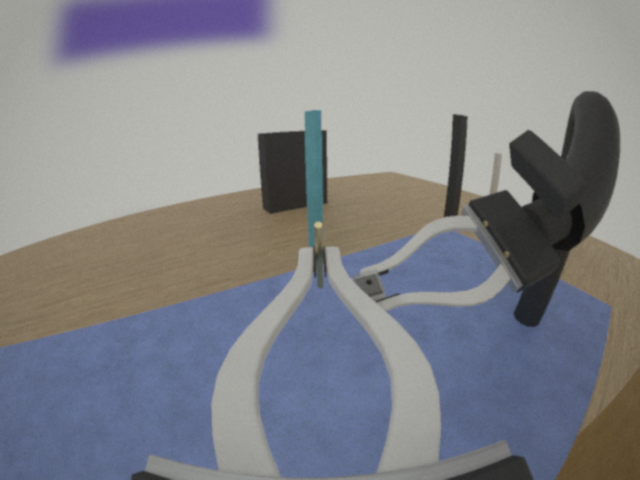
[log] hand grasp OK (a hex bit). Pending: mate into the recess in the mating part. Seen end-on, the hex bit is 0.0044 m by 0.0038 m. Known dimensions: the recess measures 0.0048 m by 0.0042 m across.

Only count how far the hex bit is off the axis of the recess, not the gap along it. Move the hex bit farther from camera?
Yes

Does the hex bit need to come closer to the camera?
No.

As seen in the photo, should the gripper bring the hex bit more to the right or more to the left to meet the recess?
It should bring it more to the right.
